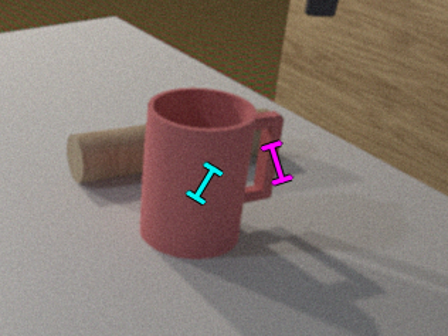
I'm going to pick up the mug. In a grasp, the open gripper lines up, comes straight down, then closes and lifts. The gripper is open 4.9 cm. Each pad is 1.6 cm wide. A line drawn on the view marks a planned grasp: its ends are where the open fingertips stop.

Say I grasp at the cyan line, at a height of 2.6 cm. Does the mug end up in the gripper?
Yes
